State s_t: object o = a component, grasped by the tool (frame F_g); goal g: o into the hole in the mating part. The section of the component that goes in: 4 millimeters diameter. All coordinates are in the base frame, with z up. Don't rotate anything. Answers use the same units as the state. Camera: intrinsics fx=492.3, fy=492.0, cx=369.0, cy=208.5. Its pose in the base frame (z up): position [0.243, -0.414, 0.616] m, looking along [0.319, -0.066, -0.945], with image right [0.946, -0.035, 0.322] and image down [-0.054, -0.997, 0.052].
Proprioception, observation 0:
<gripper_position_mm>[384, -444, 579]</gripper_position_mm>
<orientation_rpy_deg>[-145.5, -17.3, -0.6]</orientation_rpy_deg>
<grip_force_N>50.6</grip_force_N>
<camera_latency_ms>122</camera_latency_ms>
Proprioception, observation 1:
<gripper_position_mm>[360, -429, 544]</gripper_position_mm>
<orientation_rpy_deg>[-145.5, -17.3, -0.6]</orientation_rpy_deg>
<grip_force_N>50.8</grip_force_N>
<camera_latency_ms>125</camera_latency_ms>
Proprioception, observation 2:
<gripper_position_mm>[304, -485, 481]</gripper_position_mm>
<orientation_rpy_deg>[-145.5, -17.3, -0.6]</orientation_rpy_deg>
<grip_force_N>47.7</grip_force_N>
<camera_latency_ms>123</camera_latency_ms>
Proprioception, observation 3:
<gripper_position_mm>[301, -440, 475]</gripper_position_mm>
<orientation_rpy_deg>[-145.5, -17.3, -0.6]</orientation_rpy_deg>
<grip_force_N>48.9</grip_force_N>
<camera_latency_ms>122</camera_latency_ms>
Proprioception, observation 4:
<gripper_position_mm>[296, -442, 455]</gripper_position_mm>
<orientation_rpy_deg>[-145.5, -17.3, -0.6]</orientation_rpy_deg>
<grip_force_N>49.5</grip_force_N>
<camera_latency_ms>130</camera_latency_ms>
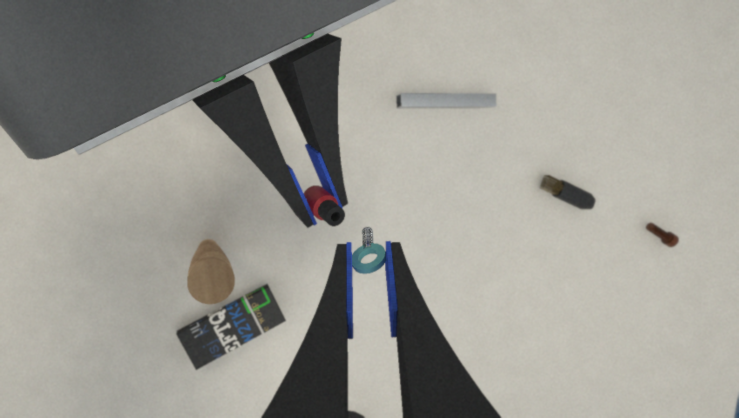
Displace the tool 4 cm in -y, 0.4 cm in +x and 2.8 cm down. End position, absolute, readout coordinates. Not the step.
[300, -482, 427]

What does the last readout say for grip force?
49.5 N

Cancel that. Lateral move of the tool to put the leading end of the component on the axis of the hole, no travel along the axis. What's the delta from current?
[1, -6, -2]

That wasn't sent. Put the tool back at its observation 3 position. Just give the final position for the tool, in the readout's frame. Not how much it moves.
[301, -440, 475]
